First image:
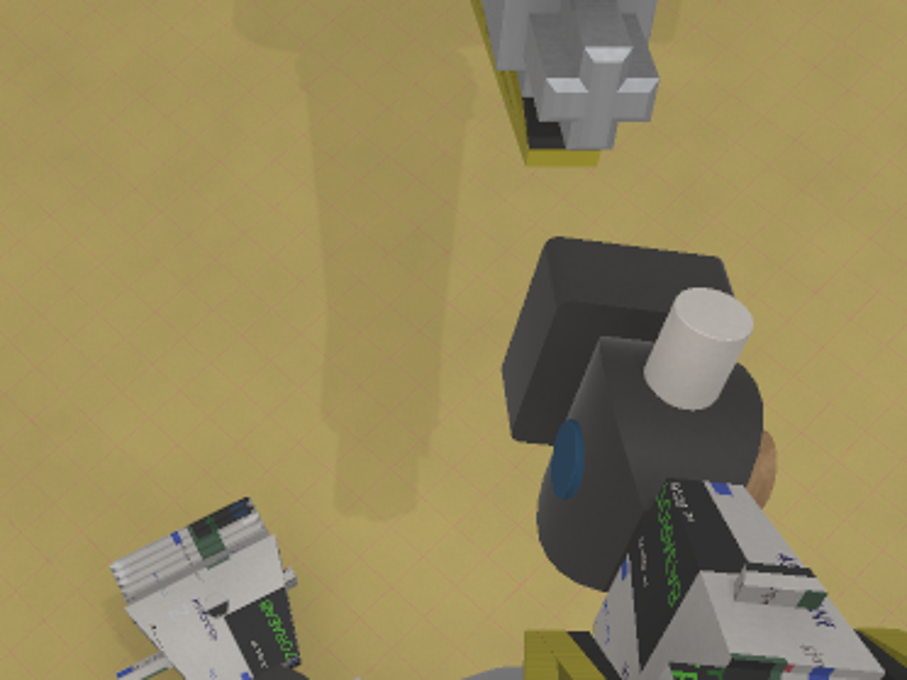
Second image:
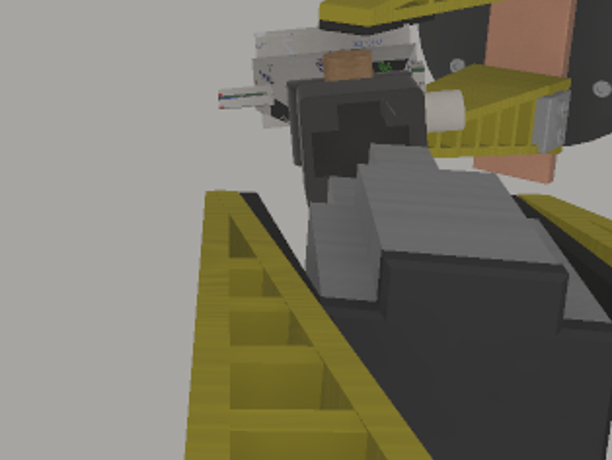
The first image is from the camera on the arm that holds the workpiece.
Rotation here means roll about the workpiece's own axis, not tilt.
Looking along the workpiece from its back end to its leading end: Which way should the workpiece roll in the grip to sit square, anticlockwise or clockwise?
anticlockwise
